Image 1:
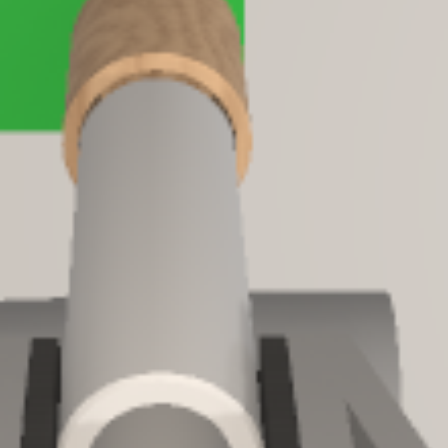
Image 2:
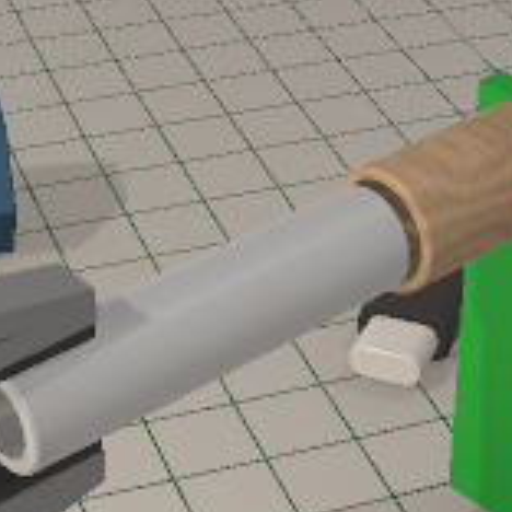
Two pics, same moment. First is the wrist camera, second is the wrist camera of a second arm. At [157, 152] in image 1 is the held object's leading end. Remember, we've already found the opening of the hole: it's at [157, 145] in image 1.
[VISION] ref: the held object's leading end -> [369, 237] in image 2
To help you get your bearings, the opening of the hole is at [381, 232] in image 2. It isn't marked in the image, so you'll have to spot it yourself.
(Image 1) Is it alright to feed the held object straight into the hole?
Yes. It's lined up and straight, so guide it straight in.
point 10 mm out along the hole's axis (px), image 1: [157, 185]
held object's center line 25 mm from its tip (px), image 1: [158, 262]
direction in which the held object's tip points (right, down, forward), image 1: [-0.04, -0.46, 0.89]
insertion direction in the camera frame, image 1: [-0.04, -0.46, 0.89]
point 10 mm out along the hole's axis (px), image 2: [326, 258]
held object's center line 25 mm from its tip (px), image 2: [226, 308]
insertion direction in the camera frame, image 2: [0.69, -0.31, 0.65]
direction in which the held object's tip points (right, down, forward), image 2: [0.69, -0.31, 0.65]
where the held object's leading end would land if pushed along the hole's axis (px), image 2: [381, 232]
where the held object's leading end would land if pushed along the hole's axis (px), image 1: [156, 144]
